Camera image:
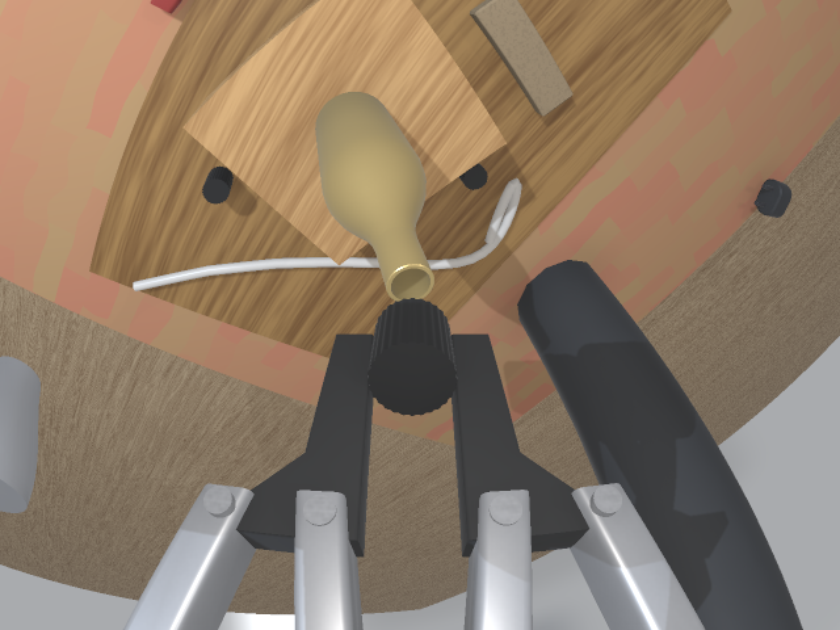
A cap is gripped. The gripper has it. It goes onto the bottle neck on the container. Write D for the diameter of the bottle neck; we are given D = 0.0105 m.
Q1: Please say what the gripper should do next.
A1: Swing the cap's tail end 8° right and 20° away from the camera, pivoting on its leading end. Move the cap 3 mm right and 4 mm toward the camera. Then guide it straight on.
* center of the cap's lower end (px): [412, 332]
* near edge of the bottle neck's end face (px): [404, 266]
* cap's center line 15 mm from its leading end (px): [412, 373]
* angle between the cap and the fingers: 16°
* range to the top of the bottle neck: 9.1 cm
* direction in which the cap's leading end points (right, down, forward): [-0.01, -0.44, 0.90]
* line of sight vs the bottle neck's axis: 41°
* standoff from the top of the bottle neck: 9 mm
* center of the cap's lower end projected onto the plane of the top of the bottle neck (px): [402, 302]
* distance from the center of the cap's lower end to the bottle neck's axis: 5 mm
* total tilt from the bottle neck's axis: 22°
